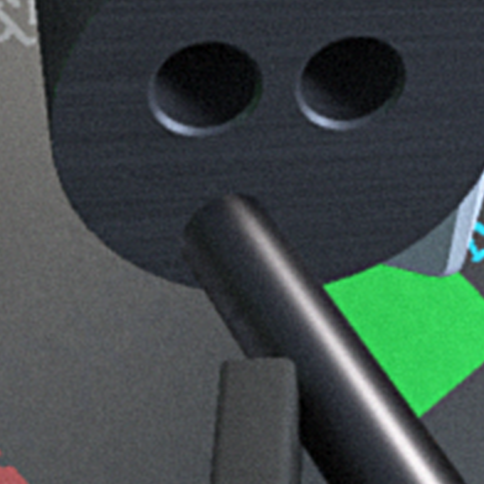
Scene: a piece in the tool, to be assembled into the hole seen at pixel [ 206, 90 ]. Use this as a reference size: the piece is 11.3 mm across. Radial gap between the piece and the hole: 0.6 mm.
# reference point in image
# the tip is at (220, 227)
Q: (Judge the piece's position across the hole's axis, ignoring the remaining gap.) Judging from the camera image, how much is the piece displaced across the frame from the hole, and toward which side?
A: 2 mm toward the left
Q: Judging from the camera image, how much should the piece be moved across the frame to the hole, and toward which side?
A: 2 mm toward the right
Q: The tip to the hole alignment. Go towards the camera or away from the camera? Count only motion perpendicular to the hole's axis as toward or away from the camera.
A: Towards
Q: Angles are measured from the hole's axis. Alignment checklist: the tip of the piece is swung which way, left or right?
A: left
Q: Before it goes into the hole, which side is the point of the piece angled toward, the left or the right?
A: It's angled toward the left.
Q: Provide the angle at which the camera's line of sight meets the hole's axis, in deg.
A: 37
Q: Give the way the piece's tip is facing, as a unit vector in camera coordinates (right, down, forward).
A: [-0.46, -0.63, 0.63]
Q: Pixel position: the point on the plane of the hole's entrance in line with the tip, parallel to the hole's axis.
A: (201, 141)
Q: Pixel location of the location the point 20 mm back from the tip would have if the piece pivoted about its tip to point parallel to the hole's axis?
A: (248, 350)
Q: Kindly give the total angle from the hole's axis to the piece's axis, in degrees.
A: 15
